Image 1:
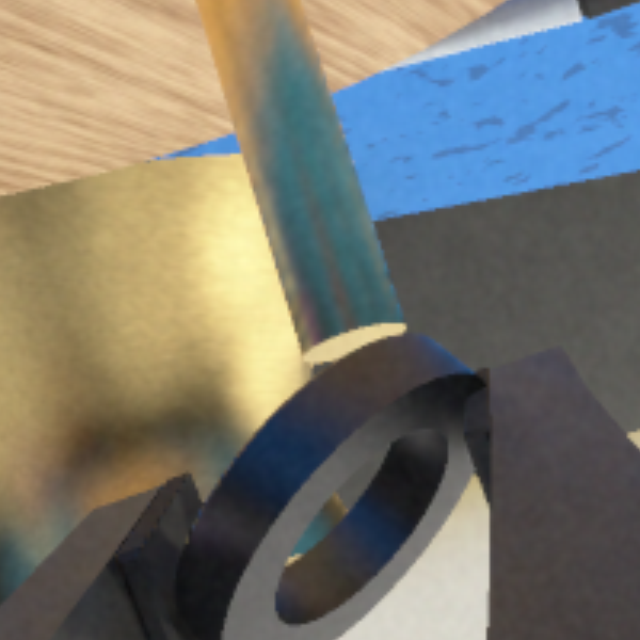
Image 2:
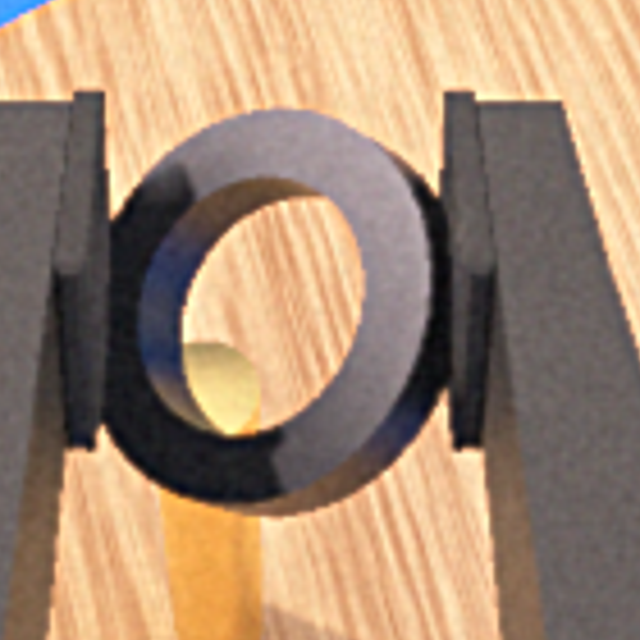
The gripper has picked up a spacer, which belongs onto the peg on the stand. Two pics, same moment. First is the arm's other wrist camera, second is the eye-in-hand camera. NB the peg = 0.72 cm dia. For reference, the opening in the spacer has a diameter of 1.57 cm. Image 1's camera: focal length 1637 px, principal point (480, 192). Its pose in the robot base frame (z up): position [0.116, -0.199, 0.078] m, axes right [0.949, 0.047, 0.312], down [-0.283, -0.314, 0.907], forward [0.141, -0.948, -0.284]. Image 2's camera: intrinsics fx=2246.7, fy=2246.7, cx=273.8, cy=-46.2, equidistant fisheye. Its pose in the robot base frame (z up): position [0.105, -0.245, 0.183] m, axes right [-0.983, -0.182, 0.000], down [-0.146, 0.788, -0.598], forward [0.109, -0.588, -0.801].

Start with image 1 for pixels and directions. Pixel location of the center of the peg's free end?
(354, 342)
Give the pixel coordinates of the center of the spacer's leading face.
(314, 483)
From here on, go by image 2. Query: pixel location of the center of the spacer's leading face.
(289, 321)
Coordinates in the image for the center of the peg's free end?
(203, 390)
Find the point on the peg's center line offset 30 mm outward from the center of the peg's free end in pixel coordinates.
(187, 141)
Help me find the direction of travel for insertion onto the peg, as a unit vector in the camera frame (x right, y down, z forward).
[0.00, 0.60, 0.80]
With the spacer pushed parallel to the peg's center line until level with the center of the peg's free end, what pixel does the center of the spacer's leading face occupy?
(288, 377)
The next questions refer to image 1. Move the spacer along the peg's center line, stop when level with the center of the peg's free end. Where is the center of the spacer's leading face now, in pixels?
(282, 371)
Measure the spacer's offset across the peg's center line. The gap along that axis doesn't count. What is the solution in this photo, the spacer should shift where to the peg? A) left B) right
B
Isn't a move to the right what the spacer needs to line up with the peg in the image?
Yes
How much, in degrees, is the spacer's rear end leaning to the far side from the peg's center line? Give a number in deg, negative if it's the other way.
-17
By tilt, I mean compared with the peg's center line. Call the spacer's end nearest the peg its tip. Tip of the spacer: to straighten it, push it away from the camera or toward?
Toward
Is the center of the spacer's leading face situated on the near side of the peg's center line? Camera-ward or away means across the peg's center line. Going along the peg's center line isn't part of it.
No
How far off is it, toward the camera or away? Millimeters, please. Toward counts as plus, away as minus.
-1.8 mm
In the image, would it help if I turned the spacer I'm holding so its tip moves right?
Yes
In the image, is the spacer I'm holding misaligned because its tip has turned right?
No
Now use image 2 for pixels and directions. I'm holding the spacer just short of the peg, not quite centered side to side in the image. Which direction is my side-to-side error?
Rightward.
